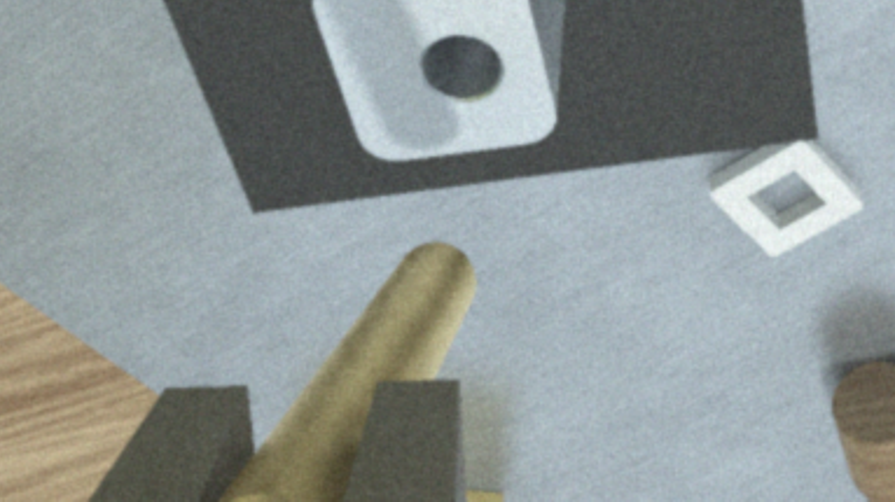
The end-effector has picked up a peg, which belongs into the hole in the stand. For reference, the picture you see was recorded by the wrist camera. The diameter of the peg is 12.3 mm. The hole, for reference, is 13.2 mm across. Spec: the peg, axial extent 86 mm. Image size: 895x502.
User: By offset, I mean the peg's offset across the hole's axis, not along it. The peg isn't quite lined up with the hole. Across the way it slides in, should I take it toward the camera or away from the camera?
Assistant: toward
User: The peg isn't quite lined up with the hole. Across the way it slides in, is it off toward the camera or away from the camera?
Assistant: away
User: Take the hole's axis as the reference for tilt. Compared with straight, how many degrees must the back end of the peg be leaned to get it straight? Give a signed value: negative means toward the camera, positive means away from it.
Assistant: +32°
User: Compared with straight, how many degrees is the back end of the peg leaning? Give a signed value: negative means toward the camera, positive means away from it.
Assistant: -32°
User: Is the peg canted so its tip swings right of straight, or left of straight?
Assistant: Right
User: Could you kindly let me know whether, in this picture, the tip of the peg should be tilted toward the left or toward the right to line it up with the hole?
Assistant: The tip should be tilted toward the left.
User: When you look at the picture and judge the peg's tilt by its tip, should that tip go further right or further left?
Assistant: The tip should go further left.
